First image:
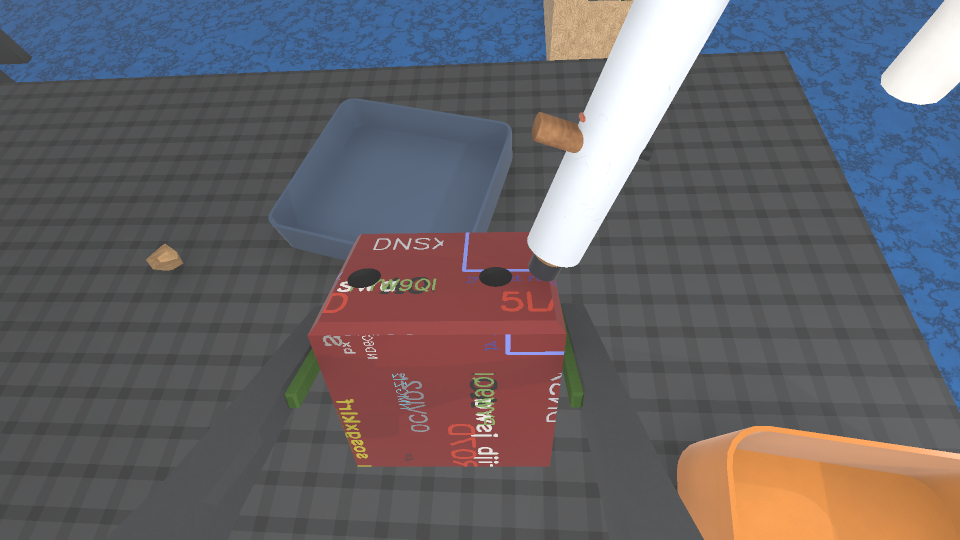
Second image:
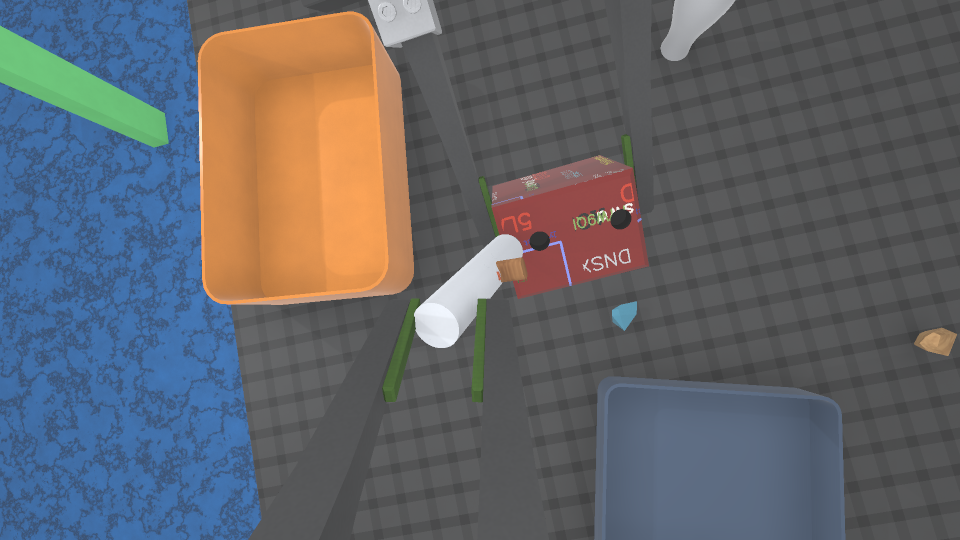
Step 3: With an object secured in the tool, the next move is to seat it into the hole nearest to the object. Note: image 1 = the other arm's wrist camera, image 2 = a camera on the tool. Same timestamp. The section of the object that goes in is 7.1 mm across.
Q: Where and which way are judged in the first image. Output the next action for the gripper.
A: Swing the object's tail end 18.4° left and 2.6° to the far side, pivoting on its tip. Move the object 11 mm left and 2 mm to the far side. Then slide it straight in.
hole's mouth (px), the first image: (495, 276)
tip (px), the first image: (542, 271)
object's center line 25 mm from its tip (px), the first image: (590, 175)
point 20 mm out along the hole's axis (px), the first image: (494, 200)
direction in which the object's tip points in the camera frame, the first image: [-0.29, 0.73, 0.61]
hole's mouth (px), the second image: (539, 241)
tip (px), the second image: (511, 244)
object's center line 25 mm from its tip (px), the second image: (490, 267)
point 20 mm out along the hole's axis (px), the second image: (545, 257)
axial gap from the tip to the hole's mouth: 3 mm
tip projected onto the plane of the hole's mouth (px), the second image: (511, 242)
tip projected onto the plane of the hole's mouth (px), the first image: (541, 282)

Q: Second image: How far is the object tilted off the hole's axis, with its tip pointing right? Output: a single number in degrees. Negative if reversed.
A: +18.3

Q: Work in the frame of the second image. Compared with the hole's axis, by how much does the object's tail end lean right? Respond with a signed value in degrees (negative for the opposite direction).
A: -18.3
